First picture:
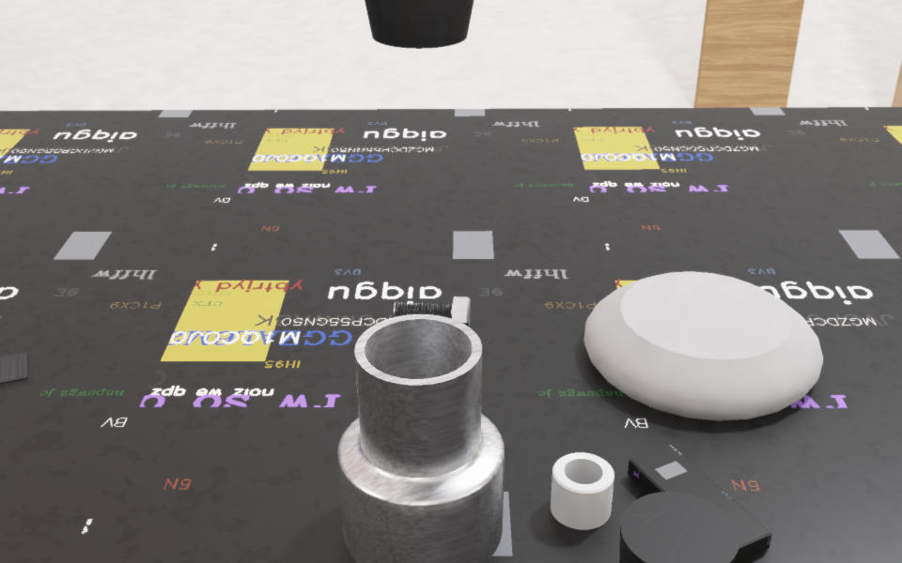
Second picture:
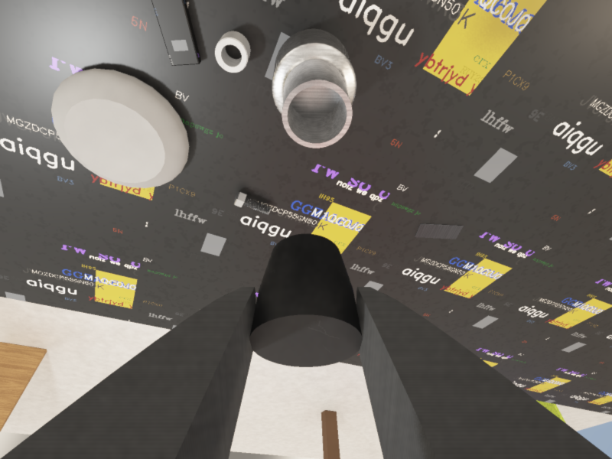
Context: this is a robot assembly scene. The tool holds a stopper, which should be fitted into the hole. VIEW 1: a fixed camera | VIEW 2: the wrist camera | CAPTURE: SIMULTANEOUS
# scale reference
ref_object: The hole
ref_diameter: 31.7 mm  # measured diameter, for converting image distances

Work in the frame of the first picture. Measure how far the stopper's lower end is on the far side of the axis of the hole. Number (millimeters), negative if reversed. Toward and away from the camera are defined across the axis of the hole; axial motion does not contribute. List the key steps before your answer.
The first picture: leading end at (419, 35), hole at (418, 347)
The second picture: leading end at (305, 257), hole at (317, 116)
Let g be the gap along the axis, d the offset away from the first picture's camera, and s the offset to the right in the first picture
s ≈ 2.4 mm
In the first picture it looks 81.7 mm out along the axis: 0.83 g + 0.55 d = 81.7
In the second picture it looks 47.1 mm out along the axis: 0.41 g + 0.79 d - 0.46 s = 47.1
Solving: g = 88.4 mm, d = 15.1 mm
=> +15.1
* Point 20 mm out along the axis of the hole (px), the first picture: (416, 288)
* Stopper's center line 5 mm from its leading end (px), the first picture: (419, 16)
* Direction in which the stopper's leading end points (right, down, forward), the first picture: [0.00, 0.88, 0.47]
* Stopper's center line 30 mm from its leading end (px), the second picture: (305, 336)
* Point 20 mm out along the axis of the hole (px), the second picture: (319, 134)
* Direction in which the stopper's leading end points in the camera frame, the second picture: [0.00, -0.70, 0.71]
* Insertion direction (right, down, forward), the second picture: [-0.02, -0.69, 0.72]
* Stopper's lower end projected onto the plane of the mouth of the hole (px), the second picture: (302, 138)
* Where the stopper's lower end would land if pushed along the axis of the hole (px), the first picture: (425, 321)
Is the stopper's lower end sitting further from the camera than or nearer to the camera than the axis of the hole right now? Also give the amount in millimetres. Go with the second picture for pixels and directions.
Further, 12.0 mm
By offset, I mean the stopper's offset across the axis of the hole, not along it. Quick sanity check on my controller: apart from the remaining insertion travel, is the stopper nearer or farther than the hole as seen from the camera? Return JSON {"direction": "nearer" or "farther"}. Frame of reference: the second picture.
{"direction": "farther"}
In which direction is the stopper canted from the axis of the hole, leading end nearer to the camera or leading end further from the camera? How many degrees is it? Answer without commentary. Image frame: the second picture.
Nearer, 1 degree
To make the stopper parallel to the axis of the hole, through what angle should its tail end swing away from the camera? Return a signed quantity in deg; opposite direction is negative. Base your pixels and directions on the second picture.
-1
